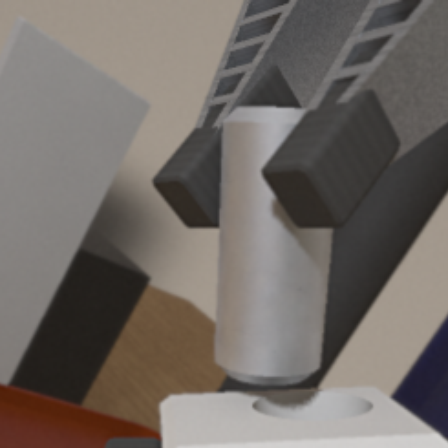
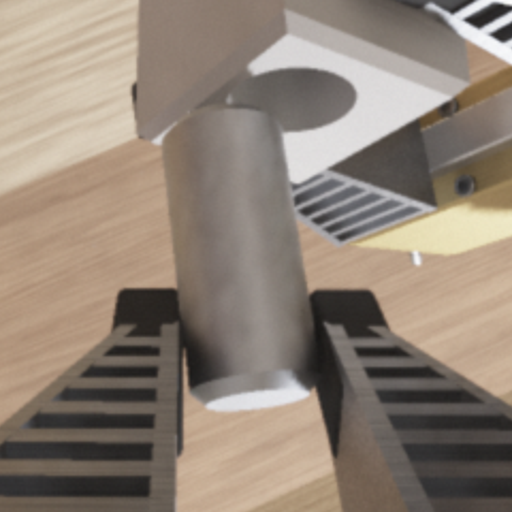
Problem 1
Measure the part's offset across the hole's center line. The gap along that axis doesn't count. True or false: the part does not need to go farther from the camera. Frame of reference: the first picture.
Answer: True

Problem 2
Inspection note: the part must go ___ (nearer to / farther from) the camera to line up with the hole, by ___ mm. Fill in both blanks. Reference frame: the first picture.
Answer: Nearer to, 7.4 mm

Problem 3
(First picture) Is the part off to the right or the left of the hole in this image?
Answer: The left

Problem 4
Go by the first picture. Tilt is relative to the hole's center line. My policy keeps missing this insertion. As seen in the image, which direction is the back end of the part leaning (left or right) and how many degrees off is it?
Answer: Right, 4.0 degrees

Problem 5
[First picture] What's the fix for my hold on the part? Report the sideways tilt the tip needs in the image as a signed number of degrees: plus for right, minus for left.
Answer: 4.0°

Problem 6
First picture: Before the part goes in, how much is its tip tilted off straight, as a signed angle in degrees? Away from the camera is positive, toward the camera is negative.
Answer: +5.2°

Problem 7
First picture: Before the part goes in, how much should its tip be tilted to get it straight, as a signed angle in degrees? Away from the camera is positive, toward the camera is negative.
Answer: -5.2°

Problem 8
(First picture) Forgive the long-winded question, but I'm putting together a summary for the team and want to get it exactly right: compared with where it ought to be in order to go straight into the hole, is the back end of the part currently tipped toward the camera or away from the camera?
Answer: Toward
